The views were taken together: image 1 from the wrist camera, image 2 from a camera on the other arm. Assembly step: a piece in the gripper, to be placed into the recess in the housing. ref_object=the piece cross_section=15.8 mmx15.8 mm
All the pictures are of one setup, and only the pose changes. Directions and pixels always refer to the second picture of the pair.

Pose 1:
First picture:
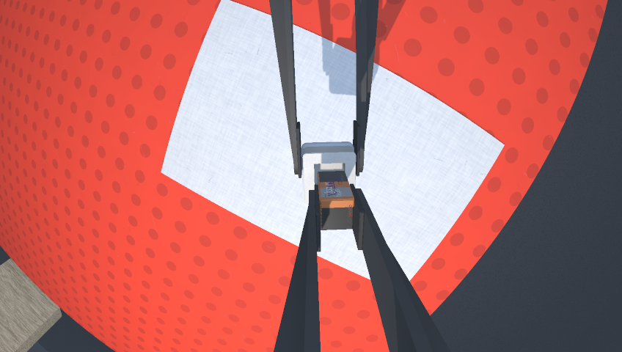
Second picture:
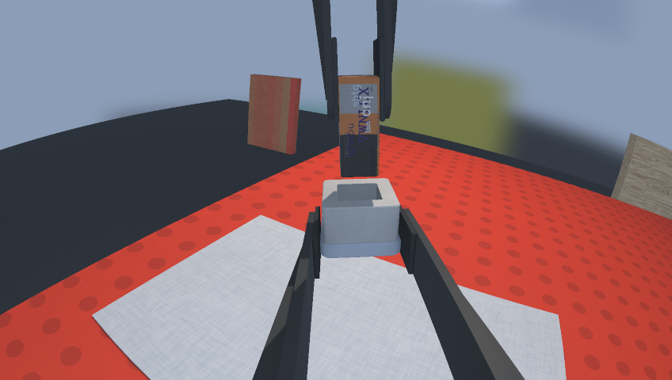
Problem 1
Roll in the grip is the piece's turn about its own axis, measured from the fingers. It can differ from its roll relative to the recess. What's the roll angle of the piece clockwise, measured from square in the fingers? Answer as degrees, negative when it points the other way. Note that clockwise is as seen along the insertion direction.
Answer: 0
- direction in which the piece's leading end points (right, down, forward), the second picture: [0.03, 0.92, 0.39]

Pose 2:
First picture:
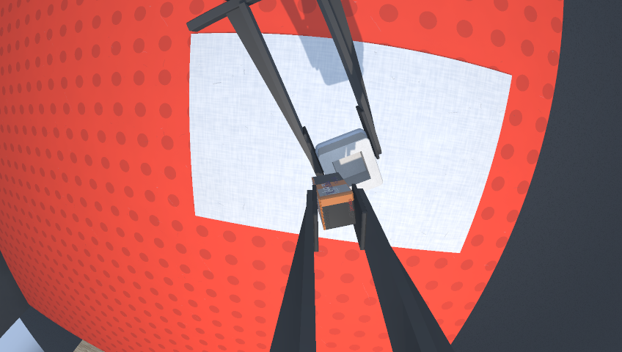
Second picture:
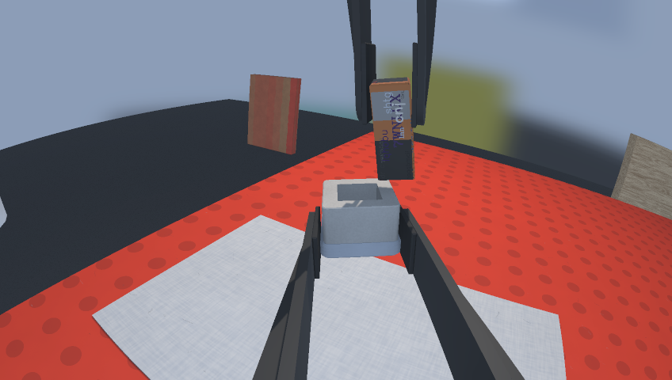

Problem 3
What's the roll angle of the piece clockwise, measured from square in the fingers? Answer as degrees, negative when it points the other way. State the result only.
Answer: -8
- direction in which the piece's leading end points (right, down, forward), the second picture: [0.13, 0.88, 0.45]
